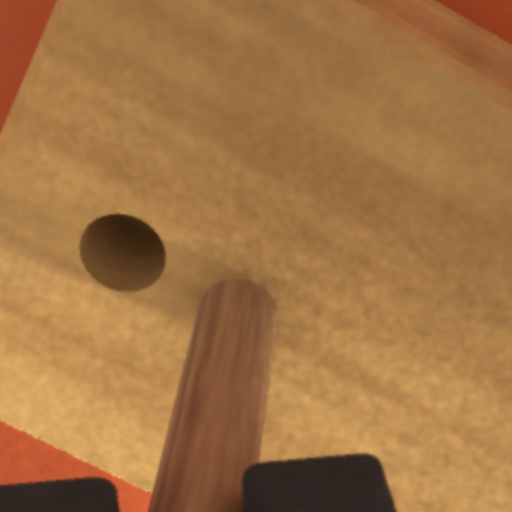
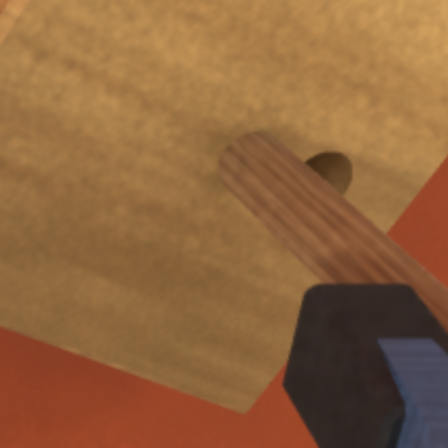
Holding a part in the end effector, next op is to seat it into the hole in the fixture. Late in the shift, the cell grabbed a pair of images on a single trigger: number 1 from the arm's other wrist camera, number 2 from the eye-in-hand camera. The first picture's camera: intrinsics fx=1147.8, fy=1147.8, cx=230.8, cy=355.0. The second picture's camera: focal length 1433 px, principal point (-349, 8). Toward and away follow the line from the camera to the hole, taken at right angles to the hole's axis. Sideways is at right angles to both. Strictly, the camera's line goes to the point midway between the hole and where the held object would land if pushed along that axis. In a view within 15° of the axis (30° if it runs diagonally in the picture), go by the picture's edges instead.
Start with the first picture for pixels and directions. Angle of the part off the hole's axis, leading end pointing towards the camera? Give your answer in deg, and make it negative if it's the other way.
-1
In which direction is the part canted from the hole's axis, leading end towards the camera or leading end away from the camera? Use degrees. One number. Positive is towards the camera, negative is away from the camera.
-1
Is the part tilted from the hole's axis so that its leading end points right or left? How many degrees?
Left, 2°
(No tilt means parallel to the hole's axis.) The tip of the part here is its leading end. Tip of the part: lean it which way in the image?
Right
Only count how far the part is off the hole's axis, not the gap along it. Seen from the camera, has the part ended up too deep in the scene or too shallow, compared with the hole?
Too deep
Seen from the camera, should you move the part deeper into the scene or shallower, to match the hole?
Shallower
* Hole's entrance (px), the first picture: (122, 253)
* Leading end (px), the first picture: (237, 313)
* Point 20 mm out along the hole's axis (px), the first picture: (63, 383)
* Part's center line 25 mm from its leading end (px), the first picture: (202, 498)
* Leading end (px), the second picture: (249, 161)
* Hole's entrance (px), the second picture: (319, 183)
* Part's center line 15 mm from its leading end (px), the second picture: (339, 245)
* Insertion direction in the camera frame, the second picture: [-0.23, -0.42, 0.88]
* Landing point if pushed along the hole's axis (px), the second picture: (242, 154)
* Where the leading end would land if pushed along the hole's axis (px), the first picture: (239, 306)
